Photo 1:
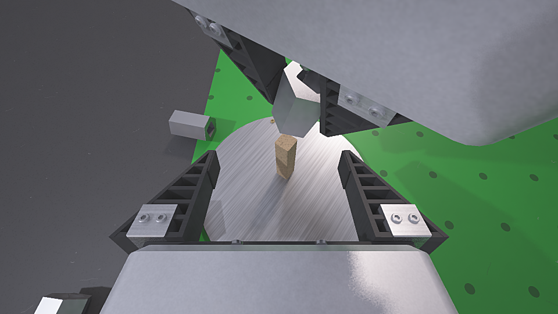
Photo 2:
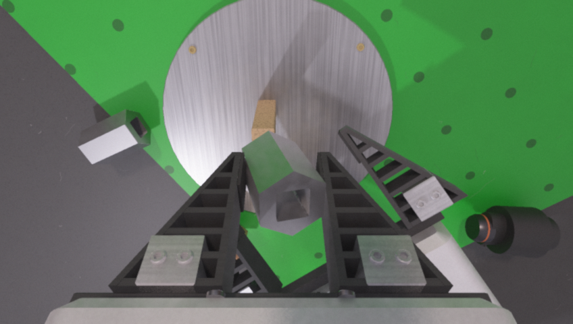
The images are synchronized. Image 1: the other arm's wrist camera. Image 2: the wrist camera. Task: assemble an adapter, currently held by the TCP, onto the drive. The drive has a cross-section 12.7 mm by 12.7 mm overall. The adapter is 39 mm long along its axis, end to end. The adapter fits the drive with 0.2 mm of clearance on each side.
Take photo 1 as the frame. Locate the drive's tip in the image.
(286, 141)

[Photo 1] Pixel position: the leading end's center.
(294, 117)

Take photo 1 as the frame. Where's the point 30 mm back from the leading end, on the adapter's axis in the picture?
(308, 88)

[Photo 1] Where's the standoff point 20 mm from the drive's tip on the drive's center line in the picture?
(286, 125)

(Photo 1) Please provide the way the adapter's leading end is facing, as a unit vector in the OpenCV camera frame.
[-0.18, 0.30, 0.94]

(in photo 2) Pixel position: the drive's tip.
(263, 139)

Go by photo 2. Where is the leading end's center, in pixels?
(268, 158)

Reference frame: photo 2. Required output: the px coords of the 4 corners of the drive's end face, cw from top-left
(251, 128), (274, 128), (274, 149), (252, 149)

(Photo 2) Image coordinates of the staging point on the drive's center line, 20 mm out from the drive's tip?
(261, 154)

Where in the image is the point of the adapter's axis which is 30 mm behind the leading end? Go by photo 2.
(286, 192)

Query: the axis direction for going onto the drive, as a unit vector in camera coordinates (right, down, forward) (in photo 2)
[0.00, -0.45, 0.89]

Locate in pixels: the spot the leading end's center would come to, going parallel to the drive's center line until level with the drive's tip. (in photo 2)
(270, 135)

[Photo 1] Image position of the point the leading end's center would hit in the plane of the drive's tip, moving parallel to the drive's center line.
(292, 142)

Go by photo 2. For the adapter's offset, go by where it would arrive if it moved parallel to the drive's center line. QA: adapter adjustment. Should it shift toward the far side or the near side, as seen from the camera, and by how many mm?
Far side, 2.7 mm

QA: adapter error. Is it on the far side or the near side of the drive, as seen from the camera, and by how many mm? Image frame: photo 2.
Near side, 2.7 mm

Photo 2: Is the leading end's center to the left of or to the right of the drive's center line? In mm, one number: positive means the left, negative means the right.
-3.9

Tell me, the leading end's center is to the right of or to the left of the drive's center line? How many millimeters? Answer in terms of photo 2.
right, 3.9 mm
